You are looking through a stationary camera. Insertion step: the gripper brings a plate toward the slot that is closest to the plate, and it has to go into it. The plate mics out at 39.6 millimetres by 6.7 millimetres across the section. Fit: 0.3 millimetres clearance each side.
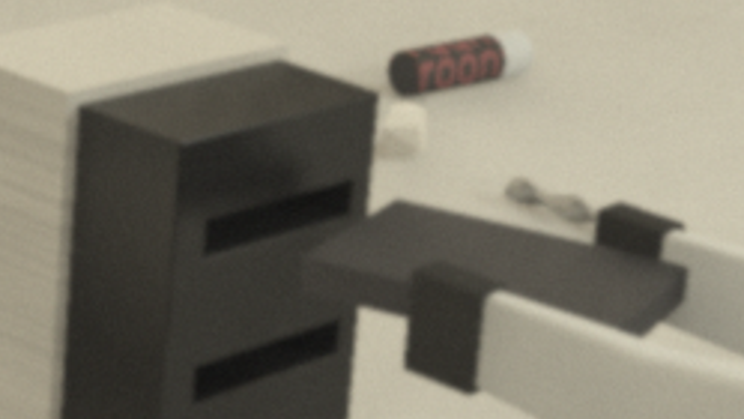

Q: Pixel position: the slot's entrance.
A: (280, 218)

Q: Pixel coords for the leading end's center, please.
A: (348, 243)

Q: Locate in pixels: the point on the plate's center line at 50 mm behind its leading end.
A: (605, 305)

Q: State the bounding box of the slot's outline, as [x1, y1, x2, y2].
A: [203, 179, 353, 258]

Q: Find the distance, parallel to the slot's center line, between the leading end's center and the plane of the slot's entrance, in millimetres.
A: 17 mm

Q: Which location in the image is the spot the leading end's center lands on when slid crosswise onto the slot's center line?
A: (347, 243)

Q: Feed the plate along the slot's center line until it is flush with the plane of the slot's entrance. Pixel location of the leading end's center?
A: (281, 217)

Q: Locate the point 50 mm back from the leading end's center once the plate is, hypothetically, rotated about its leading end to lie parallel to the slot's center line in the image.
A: (567, 326)

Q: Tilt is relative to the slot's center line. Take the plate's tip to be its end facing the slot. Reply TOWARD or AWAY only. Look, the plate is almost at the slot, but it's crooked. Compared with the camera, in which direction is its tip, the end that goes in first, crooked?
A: TOWARD

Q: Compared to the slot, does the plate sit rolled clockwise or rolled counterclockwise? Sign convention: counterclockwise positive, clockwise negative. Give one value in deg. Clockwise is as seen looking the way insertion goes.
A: 0

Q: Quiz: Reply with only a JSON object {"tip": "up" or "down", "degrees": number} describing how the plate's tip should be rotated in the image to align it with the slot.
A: {"tip": "up", "degrees": 7}

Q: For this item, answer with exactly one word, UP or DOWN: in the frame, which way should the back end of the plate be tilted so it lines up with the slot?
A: DOWN
